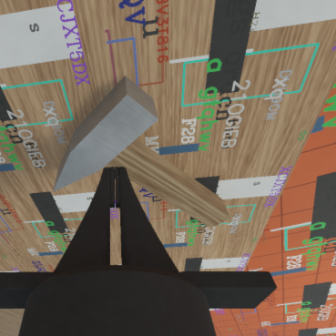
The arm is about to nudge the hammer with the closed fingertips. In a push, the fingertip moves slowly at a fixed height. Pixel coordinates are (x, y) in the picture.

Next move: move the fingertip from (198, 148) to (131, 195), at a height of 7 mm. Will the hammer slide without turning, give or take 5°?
No
